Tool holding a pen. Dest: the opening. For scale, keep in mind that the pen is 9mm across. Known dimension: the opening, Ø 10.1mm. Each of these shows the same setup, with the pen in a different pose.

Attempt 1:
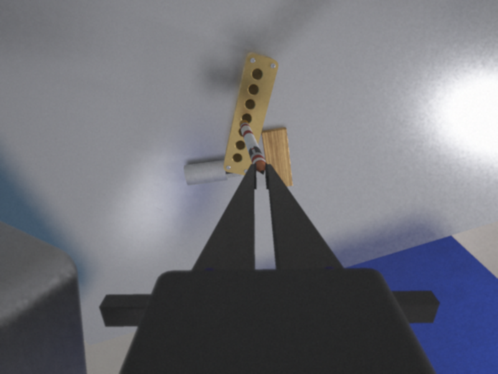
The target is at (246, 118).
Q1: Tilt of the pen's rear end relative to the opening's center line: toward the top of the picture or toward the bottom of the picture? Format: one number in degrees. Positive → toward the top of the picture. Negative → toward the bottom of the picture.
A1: 0

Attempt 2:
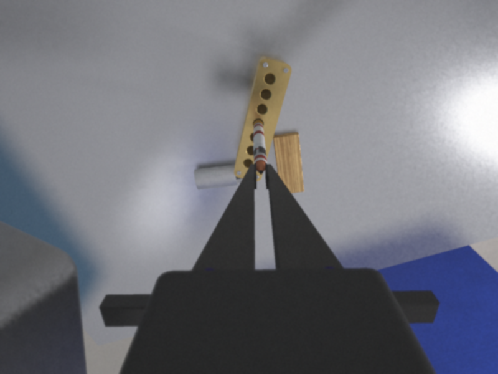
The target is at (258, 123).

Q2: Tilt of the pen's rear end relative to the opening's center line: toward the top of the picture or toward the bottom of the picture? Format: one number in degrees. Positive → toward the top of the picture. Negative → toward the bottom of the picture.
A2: 0

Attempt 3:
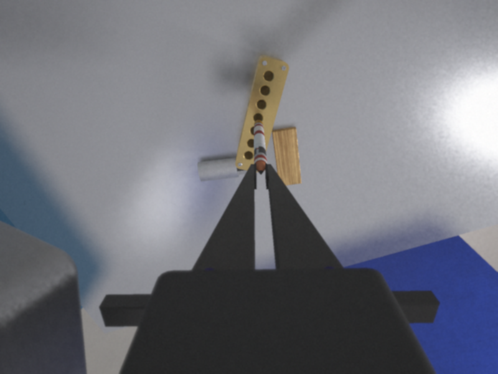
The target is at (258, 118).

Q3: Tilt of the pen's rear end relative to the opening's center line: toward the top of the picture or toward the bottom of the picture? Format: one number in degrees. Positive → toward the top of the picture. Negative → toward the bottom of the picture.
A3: 0

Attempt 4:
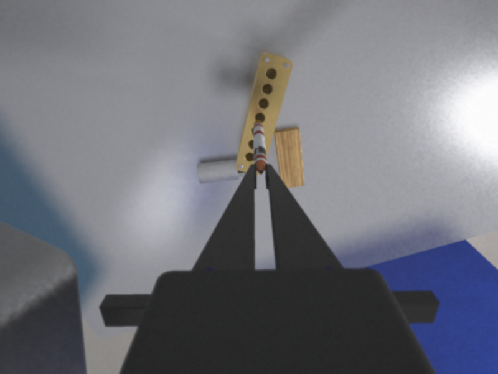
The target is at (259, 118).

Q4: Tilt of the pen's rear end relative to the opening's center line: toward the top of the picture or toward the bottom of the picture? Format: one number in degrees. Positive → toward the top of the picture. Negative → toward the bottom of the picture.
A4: 0

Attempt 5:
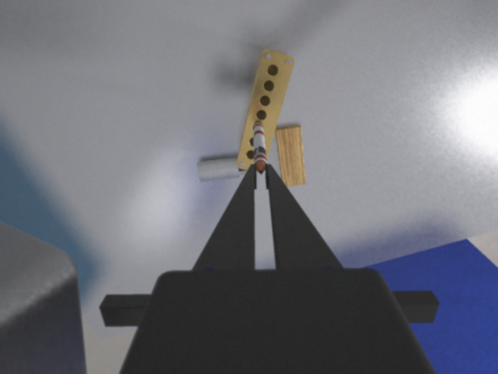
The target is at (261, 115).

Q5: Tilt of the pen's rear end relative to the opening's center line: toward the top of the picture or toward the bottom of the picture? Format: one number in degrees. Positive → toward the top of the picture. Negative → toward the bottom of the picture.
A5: 0

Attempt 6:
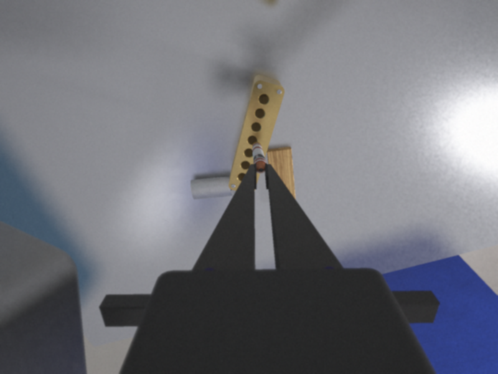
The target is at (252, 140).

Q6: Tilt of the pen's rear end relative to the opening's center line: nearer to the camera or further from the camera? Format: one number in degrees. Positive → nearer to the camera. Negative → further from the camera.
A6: 11

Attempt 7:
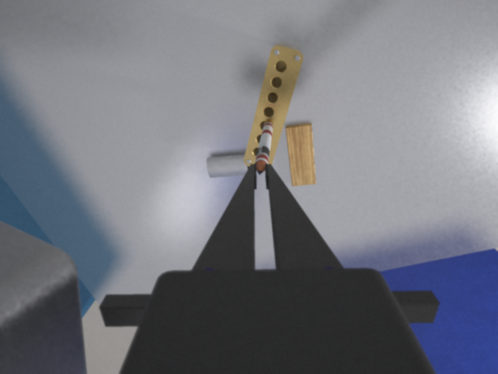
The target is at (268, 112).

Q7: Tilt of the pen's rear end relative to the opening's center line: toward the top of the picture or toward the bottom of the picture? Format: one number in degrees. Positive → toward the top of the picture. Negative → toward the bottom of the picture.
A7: 0

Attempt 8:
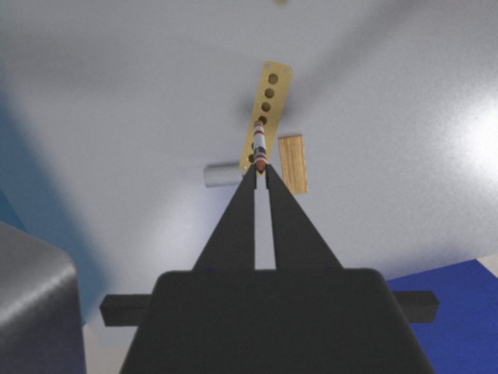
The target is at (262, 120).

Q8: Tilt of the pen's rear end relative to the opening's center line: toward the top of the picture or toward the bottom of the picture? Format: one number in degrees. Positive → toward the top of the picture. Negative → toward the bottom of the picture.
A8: -7
